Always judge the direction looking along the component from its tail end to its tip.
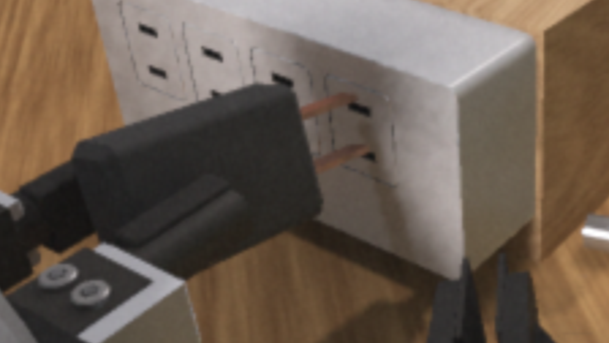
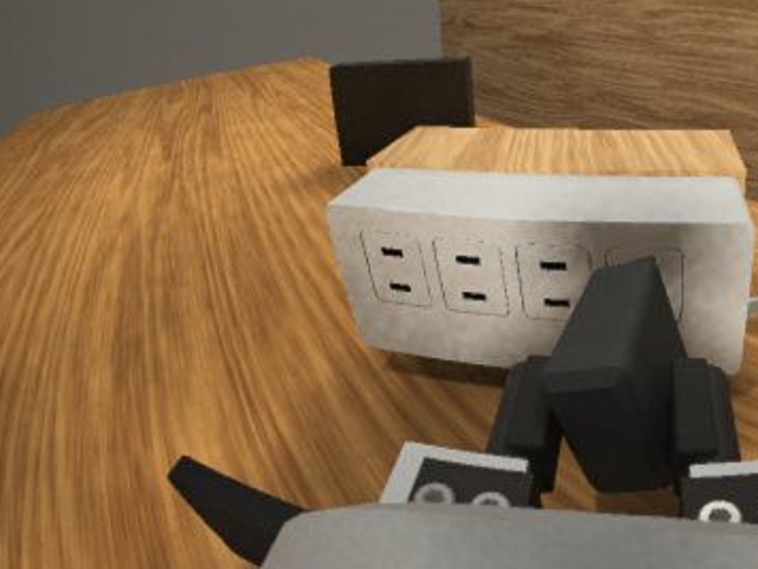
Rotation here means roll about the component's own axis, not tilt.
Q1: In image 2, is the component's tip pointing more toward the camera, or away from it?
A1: Away

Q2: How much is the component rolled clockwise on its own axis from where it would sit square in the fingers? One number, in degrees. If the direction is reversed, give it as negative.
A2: -16.5

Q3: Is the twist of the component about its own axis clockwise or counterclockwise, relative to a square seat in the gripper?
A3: Counterclockwise
